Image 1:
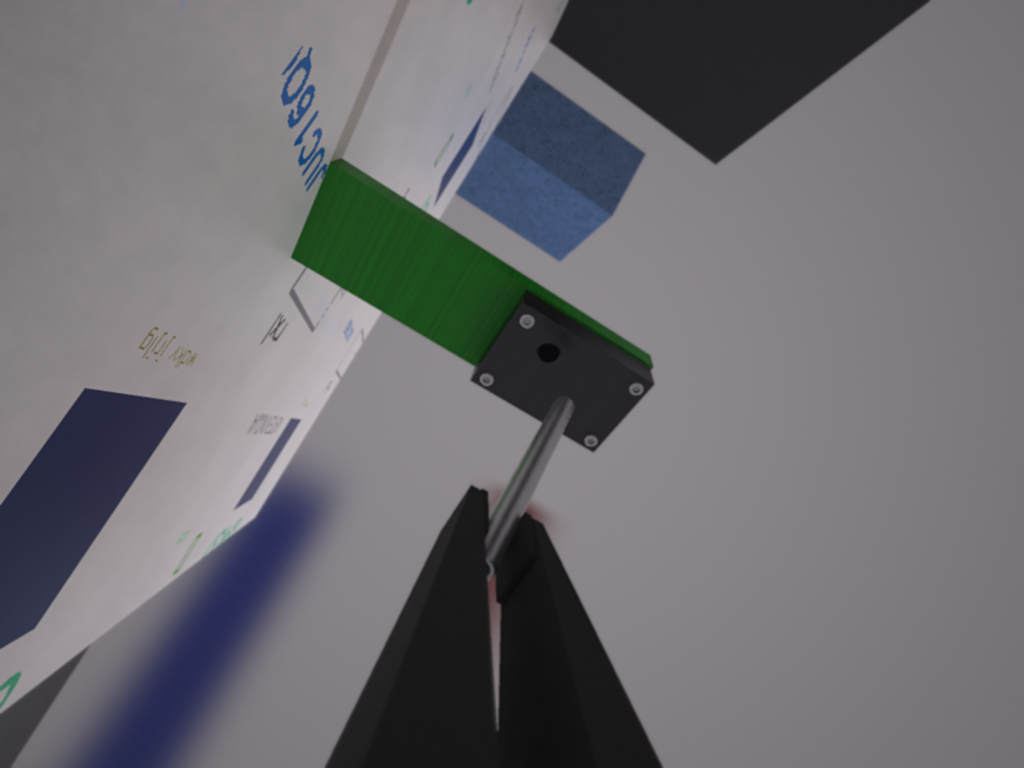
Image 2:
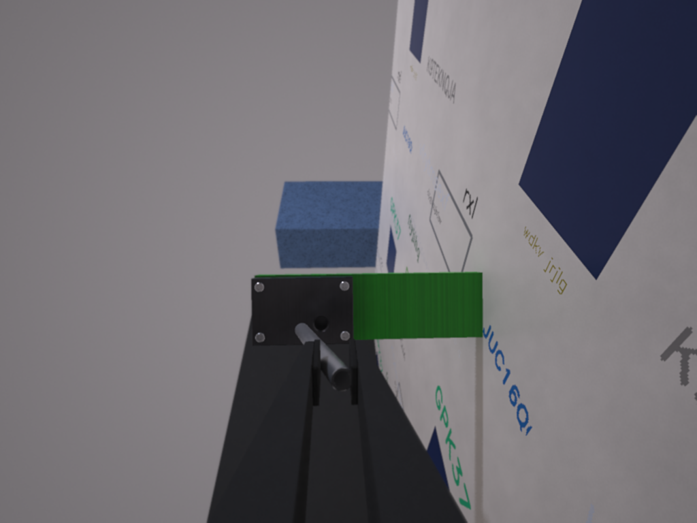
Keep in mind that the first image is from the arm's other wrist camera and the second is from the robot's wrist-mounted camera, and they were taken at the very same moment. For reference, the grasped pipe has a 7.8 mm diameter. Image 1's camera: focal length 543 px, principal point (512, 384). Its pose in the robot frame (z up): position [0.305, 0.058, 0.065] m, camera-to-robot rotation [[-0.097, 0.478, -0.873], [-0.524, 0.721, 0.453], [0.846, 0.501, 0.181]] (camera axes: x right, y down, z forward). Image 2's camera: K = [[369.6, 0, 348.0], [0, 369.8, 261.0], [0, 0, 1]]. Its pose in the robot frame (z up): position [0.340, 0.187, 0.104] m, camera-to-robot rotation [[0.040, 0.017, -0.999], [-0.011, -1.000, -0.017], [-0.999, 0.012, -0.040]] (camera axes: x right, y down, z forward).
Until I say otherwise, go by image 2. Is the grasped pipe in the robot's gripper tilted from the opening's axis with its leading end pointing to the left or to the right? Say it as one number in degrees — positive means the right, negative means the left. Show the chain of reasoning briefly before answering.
Leading end at (301, 329)
50 mm back along its center line: (318, 350)
If it were straight, that would be at (291, 353)
The difference has a component of 26.6 px to the right
At about 2.33 px/mm, that's 26.6 / 2.33 = 11.4 mm
Its rear end leans asin(11.4 / 50) = 13° that way, so its leading end points to the left
So: -13
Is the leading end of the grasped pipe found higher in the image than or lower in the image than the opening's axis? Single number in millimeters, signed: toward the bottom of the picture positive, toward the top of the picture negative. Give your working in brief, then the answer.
Leading end at (301, 329), opening at (321, 323)
Gap along the axis ≈ 29.2 mm
Pushed straight in, it lands at (305, 320)
Its miss has a component of 3.3 px toward the top of the picture
Scale that way ≈ 1.55 px/mm
Offset = 3.3 / 1.55 = 2.1 mm
So: -2.1
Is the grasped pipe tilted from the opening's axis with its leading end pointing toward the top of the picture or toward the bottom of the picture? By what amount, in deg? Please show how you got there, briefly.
Leading end at (301, 329)
50 mm back along its center line: (318, 350)
If it were straight, that would be at (291, 353)
The difference has a component of 1.9 px toward the top of the picture
At about 2.31 px/mm, that's 1.9 / 2.31 = 0.8 mm
Its rear end leans asin(0.8 / 50) = 1° that way, so its leading end points toward the bottom of the picture
So: Down, 1°
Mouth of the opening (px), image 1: (548, 354)
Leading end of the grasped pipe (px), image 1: (564, 406)
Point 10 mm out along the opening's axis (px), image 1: (547, 365)
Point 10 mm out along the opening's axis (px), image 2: (320, 326)
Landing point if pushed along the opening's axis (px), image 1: (565, 370)
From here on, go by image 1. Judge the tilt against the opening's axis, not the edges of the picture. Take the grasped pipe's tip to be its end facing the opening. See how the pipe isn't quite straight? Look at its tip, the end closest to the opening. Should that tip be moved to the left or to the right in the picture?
Left
